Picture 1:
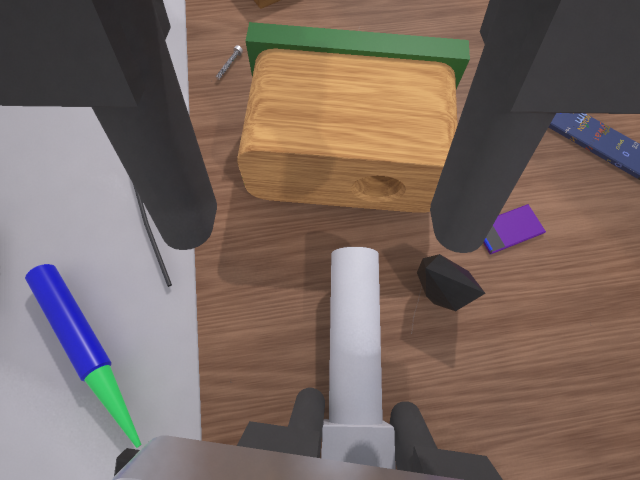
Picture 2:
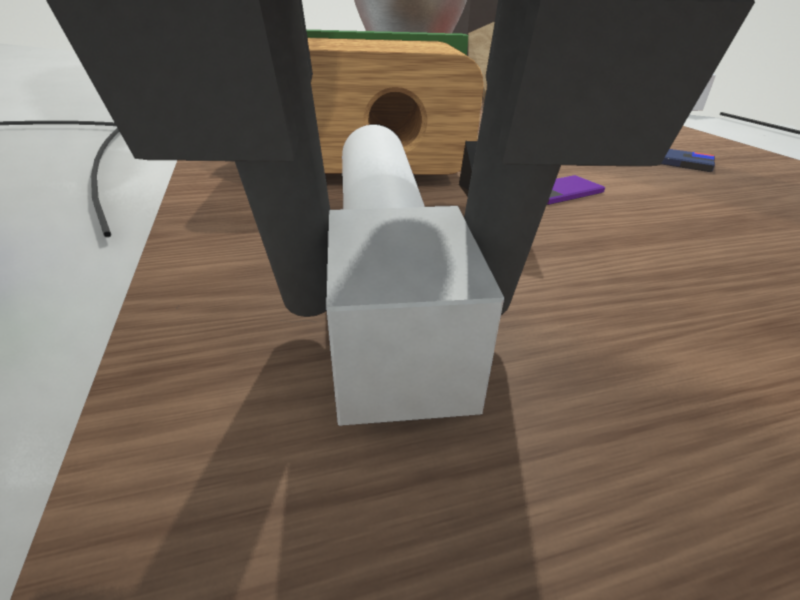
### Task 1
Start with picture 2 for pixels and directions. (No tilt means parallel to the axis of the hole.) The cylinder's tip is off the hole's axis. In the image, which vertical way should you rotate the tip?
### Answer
Down
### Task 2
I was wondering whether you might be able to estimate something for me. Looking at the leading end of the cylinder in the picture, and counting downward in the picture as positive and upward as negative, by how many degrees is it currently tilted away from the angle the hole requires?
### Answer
-3°
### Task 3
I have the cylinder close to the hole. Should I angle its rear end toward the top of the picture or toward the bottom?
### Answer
Top
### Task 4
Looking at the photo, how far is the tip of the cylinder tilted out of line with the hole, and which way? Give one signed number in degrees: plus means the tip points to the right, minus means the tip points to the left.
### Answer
-3°
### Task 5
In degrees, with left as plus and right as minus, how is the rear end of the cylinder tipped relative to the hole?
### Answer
-3°
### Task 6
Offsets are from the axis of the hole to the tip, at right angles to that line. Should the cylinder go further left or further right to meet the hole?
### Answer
right
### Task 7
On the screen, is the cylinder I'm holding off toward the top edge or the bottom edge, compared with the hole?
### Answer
bottom
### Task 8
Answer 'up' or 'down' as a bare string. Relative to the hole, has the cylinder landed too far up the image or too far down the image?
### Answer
down
